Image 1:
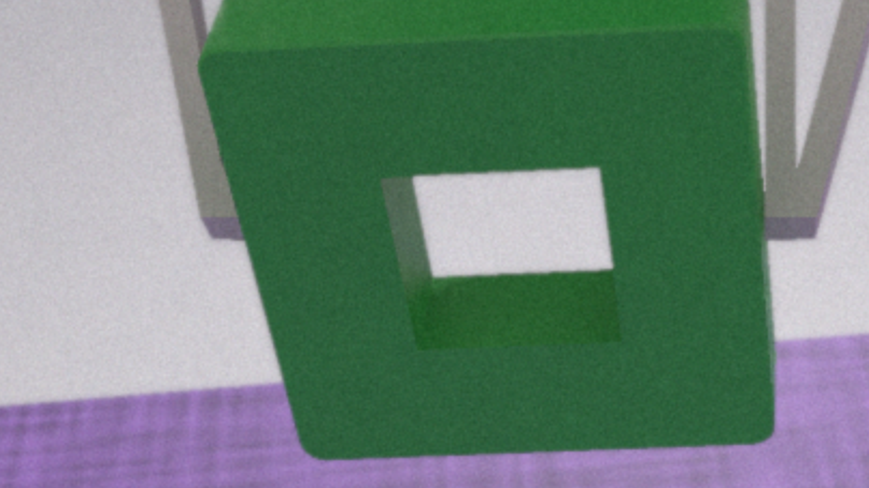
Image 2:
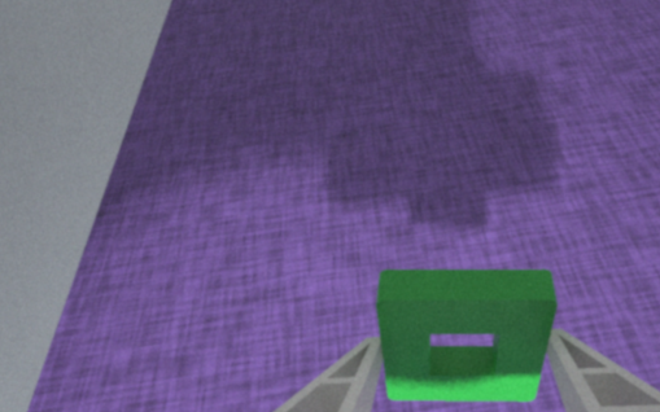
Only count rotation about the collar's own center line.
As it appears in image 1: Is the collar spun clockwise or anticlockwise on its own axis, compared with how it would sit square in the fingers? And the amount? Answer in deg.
3° anticlockwise
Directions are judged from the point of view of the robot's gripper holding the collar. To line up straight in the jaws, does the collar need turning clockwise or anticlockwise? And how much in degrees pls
3° anticlockwise
